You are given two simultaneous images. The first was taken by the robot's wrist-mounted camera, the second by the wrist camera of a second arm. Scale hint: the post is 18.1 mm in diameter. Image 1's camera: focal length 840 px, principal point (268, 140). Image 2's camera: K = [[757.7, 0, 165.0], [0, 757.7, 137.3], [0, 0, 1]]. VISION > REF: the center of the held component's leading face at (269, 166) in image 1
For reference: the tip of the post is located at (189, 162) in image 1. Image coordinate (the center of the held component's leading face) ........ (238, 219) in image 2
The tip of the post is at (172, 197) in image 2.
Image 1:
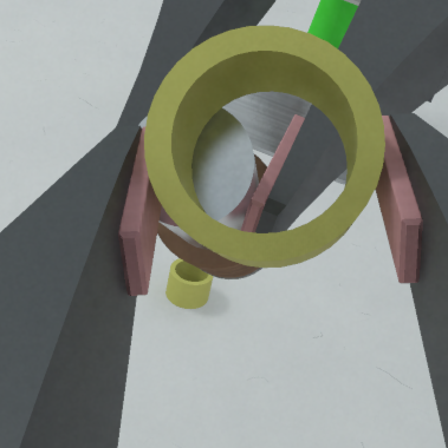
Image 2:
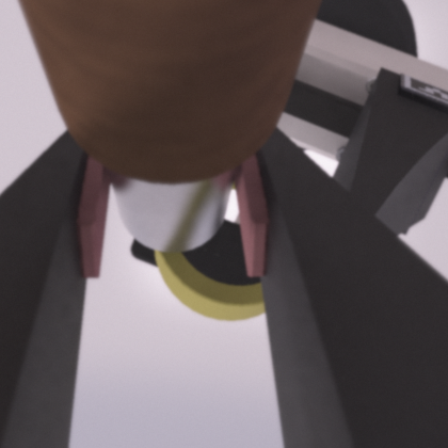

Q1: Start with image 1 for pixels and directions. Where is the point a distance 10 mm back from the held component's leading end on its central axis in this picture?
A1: (266, 154)
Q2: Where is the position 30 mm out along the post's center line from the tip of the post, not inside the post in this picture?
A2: (158, 113)
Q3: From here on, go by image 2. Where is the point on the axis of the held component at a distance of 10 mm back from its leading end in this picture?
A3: (233, 233)
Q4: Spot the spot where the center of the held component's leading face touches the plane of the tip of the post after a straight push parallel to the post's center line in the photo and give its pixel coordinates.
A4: (238, 217)
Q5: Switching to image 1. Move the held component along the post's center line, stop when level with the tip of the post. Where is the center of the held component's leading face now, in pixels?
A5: (269, 168)
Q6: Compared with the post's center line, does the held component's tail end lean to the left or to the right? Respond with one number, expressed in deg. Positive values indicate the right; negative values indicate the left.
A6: -0.9
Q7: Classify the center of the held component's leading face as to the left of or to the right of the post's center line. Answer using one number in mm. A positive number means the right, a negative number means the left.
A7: 11
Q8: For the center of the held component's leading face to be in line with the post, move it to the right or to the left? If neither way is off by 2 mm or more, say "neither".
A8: left
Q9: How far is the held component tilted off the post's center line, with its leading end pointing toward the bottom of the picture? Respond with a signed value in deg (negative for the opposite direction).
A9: -0.6
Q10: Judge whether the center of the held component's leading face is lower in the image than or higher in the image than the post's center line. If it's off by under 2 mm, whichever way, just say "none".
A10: none
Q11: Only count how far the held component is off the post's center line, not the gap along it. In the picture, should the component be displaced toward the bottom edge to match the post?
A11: No
